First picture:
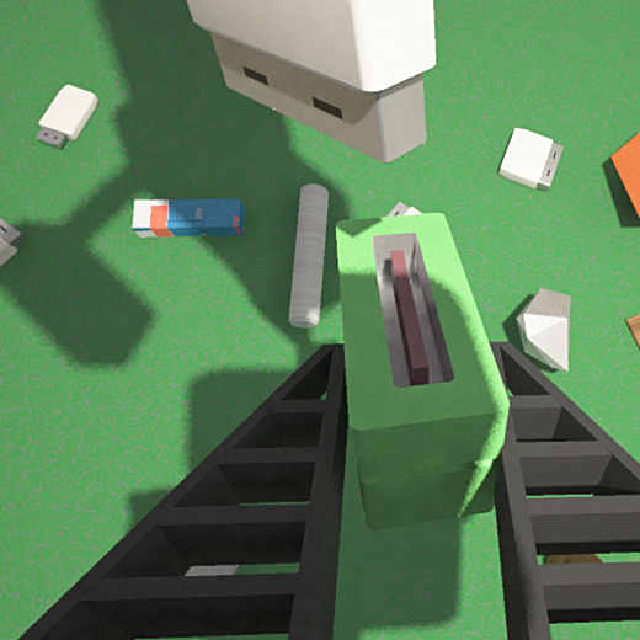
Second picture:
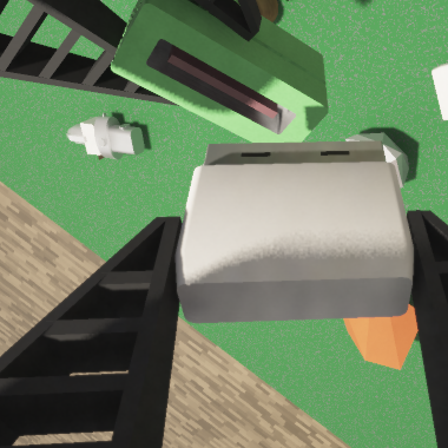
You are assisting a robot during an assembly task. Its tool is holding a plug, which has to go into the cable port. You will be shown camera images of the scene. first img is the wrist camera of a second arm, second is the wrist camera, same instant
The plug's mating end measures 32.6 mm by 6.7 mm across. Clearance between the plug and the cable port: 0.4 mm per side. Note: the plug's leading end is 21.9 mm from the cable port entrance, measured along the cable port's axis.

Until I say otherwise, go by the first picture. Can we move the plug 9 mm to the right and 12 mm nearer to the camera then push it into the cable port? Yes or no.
No. Tilt the plug's tail end 3° to the right and 4° further from the camera, pivoting on its leading end. Turn it 37° clockwise, as seen from its tail end. Then make that move, and guide it straight in.
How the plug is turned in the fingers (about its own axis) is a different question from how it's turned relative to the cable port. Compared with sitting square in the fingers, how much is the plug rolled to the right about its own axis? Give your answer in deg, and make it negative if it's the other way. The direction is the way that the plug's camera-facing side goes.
1
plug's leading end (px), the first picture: (318, 112)
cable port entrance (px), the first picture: (407, 297)
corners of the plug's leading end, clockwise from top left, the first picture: (226, 87), (266, 72), (428, 142), (386, 165)
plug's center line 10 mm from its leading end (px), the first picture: (300, 27)
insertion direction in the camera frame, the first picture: [-0.01, 0.74, 0.68]
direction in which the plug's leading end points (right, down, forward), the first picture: [0.04, 0.68, 0.73]
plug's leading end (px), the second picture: (296, 155)
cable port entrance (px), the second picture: (225, 90)
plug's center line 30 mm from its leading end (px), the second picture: (296, 277)
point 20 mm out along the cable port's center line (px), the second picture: (217, 151)
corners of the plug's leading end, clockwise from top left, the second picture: (207, 142), (382, 139), (379, 167), (212, 171)
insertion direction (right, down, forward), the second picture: [-0.06, -0.73, 0.68]
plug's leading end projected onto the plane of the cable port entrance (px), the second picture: (294, 88)
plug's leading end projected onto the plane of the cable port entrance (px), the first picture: (338, 255)
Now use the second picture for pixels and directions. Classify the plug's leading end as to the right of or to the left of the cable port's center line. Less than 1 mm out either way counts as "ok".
right
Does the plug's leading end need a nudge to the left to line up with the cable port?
yes
